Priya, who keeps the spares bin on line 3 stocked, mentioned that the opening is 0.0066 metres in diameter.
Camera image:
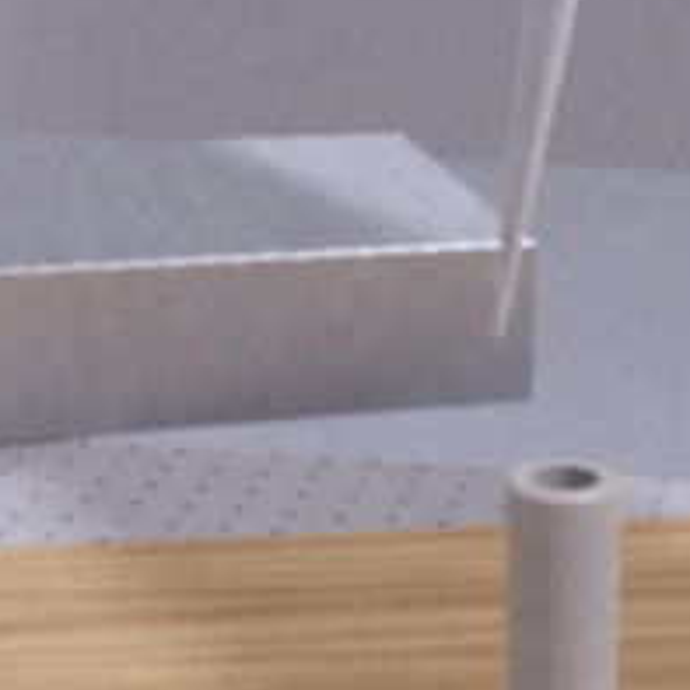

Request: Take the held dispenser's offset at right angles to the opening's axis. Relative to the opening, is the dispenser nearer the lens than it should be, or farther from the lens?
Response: Farther
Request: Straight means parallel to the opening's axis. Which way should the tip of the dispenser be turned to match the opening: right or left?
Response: Right
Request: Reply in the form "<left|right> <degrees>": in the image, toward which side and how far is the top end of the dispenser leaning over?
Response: right 8.5
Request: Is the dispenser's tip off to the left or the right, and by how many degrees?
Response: The left, 8.5°
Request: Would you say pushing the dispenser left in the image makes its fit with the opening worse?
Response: Yes
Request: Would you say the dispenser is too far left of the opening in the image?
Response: Yes
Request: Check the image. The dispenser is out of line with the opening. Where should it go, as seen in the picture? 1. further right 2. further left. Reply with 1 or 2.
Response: 1
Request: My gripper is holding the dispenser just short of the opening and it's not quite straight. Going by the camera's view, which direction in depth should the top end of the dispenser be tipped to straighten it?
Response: Away from the camera
